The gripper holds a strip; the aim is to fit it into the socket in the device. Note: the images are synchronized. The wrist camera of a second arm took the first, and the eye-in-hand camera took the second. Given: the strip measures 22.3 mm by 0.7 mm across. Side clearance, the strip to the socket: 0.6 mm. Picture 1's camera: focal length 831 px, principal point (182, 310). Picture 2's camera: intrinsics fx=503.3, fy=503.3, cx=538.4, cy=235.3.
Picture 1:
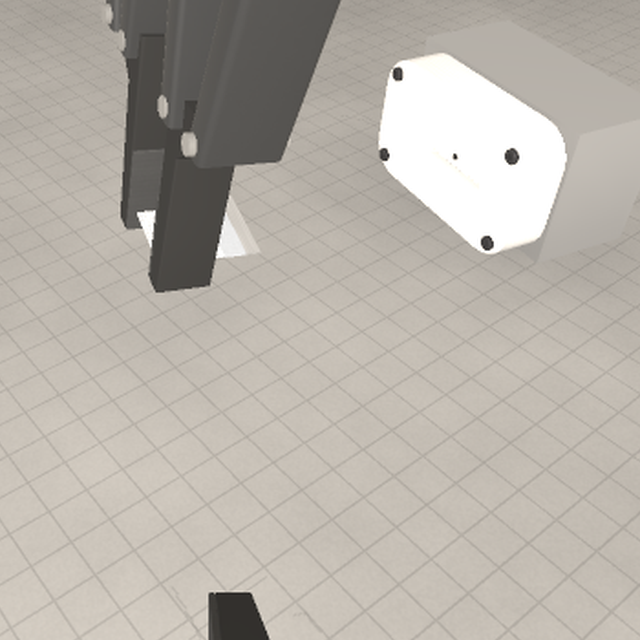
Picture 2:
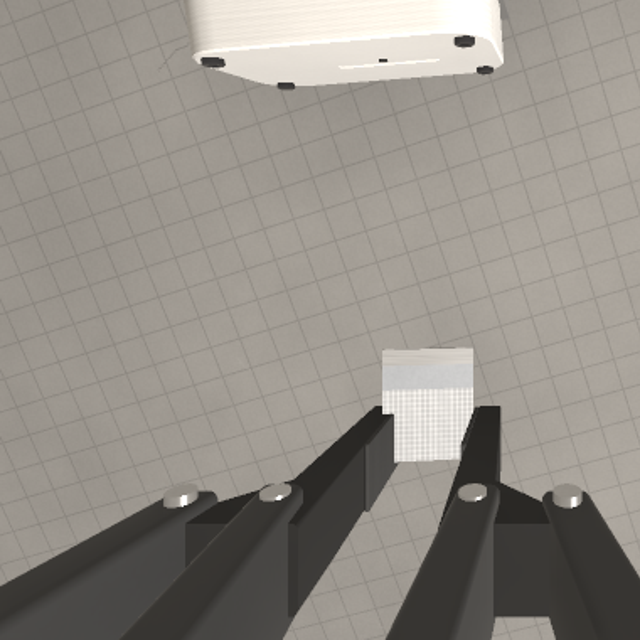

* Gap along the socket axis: 69.6 mm
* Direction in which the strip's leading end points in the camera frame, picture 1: [0.94, -0.13, 0.31]
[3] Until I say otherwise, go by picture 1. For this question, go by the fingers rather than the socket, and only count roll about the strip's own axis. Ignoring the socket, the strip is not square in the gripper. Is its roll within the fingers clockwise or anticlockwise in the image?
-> Clockwise
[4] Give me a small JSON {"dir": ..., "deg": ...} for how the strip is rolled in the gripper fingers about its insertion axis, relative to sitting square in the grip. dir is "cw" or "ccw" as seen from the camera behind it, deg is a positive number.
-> {"dir": "cw", "deg": 6}
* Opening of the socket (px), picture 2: (389, 63)
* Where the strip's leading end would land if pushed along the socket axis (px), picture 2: (400, 60)
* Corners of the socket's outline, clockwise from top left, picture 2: (339, 66), (436, 58), (438, 60), (342, 68)
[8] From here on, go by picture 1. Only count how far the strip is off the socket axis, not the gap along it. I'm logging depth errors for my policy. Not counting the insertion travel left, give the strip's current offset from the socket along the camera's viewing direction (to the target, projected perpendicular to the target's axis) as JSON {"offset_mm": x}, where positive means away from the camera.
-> {"offset_mm": -4.1}
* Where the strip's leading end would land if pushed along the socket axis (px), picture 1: (461, 167)
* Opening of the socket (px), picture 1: (452, 168)
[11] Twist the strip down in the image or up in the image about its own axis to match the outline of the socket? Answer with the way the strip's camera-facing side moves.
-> Up
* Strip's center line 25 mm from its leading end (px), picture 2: (428, 448)
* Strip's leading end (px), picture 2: (428, 348)
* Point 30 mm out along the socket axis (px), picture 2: (401, 190)
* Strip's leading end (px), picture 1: (245, 223)
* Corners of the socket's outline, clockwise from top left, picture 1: (429, 147), (478, 185), (477, 191), (428, 152)
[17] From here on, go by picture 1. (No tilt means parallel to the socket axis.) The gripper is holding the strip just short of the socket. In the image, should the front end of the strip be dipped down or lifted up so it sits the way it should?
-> up
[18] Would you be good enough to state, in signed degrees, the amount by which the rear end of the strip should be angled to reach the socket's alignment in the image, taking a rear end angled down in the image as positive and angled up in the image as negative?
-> +8°
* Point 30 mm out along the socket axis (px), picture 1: (365, 191)
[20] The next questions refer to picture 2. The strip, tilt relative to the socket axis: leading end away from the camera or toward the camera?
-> Away
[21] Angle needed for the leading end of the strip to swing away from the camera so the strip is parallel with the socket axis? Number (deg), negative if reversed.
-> -6
